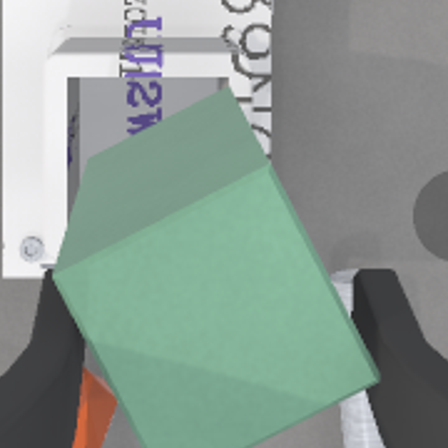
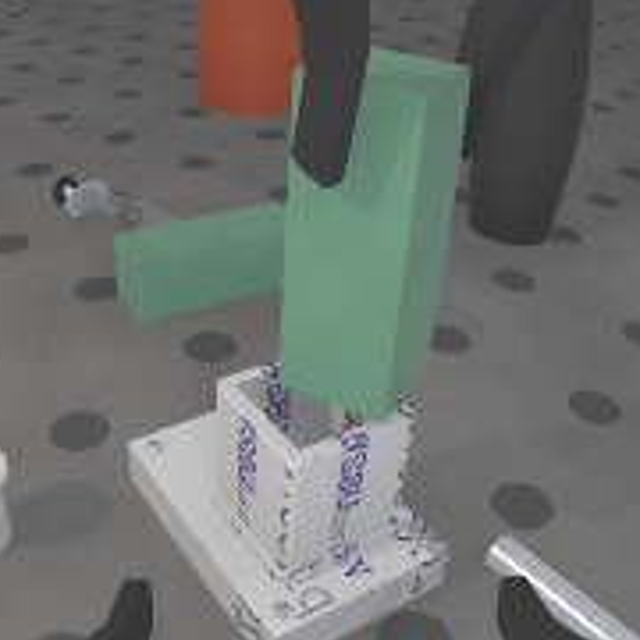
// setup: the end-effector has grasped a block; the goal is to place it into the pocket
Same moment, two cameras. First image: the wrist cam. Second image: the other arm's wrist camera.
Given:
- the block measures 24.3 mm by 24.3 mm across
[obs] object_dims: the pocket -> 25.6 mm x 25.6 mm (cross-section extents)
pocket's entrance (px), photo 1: (147, 157)
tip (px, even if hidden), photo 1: (194, 191)
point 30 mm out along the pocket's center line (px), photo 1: (146, 196)
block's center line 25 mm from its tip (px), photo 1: (201, 228)
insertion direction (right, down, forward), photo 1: [0.00, -0.03, 1.00]
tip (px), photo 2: (354, 375)
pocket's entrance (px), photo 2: (314, 397)
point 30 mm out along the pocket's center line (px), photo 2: (324, 279)
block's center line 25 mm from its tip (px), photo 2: (366, 275)
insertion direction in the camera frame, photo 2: [-0.04, 0.79, 0.61]
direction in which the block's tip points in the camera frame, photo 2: [-0.04, 0.79, 0.61]
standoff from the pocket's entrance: 6 mm
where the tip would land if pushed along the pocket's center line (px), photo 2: (352, 397)
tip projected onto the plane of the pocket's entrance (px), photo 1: (193, 183)
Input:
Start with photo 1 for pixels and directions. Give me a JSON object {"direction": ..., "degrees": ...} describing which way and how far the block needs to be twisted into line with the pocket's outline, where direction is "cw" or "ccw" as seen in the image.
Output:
{"direction": "cw", "degrees": 27.5}
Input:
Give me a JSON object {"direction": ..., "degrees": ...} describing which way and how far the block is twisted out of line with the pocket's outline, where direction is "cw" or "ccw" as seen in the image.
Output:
{"direction": "ccw", "degrees": 27.5}
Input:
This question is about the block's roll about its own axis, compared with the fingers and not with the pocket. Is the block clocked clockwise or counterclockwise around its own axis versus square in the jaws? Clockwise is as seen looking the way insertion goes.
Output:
counterclockwise
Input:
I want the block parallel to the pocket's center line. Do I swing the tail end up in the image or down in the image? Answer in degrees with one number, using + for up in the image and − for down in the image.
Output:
0.0
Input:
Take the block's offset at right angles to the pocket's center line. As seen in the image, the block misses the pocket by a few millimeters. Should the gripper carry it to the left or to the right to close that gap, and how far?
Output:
To the left, 7 mm
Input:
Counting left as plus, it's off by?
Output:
-7 mm
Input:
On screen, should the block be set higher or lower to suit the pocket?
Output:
higher
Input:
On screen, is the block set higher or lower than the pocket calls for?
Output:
lower
